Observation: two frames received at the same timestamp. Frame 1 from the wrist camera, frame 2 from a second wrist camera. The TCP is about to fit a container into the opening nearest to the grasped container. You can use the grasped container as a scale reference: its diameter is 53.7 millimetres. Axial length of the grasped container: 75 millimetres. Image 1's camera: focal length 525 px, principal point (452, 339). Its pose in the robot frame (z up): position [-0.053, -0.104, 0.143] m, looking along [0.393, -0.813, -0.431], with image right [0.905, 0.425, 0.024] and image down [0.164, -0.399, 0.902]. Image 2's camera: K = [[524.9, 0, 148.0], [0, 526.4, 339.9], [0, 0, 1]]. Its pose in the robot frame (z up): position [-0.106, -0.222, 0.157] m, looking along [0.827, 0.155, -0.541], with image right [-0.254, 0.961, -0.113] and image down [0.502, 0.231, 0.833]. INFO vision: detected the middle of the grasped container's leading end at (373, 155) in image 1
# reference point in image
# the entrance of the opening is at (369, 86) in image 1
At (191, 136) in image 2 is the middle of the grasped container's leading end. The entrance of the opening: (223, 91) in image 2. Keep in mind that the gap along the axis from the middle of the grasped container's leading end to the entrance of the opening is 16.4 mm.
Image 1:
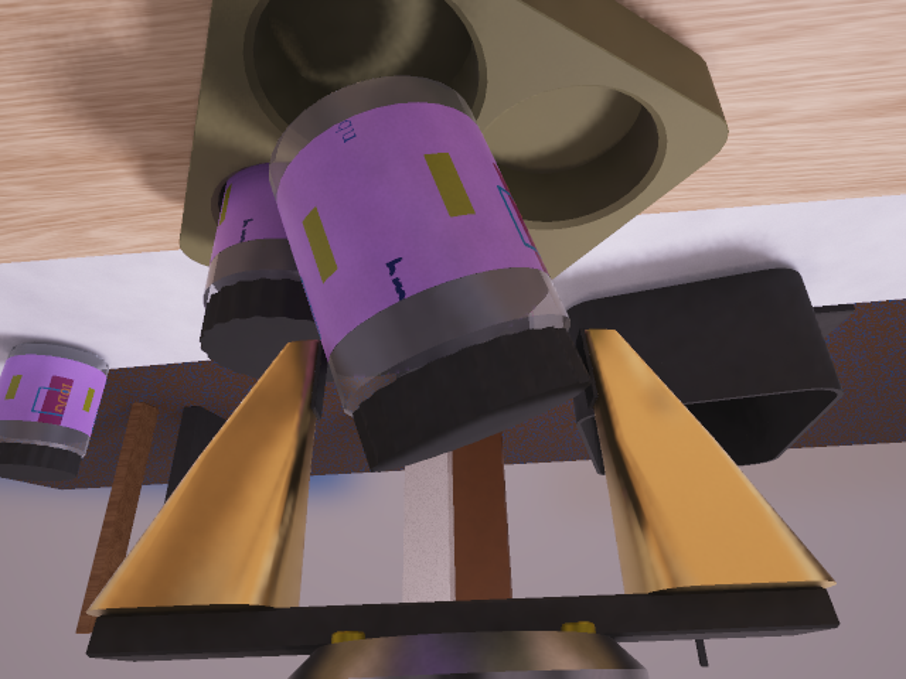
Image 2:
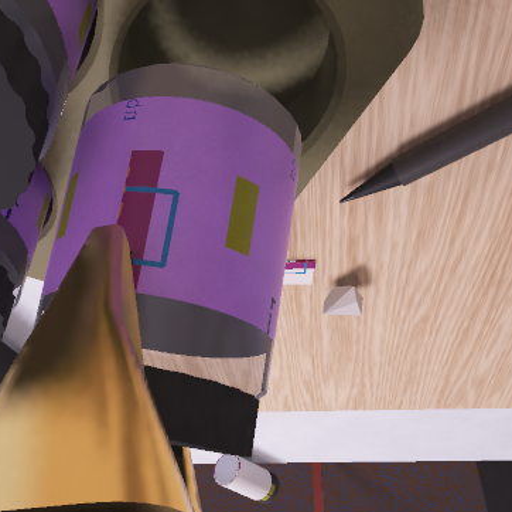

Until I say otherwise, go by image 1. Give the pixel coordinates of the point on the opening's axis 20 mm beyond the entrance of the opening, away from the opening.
(365, 144)

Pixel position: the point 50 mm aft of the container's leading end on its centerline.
(442, 329)

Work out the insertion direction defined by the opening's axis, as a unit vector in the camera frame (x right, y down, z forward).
[-0.02, -0.90, 0.43]

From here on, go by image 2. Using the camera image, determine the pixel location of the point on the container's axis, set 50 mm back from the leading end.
(155, 329)

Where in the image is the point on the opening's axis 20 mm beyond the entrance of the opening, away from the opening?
(220, 139)

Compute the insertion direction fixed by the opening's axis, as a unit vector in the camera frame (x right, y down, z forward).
[0.11, -0.83, 0.54]

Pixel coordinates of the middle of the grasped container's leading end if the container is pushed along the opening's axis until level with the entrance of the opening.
(196, 97)

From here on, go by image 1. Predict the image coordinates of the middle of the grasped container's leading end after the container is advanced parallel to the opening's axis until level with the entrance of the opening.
(376, 109)

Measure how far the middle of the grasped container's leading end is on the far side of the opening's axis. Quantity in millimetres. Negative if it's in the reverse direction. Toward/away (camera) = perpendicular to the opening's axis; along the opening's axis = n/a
7

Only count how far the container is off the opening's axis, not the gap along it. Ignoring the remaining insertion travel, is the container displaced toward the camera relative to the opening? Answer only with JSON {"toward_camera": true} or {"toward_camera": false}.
{"toward_camera": false}

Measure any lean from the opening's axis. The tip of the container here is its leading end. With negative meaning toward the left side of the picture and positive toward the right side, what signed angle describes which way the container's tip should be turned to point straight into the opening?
+21°

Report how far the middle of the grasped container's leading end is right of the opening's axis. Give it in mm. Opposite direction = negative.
2

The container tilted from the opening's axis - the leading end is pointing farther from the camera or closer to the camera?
closer

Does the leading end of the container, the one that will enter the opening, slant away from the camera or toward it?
toward

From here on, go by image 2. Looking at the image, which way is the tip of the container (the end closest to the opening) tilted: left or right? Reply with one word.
right

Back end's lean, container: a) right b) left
b
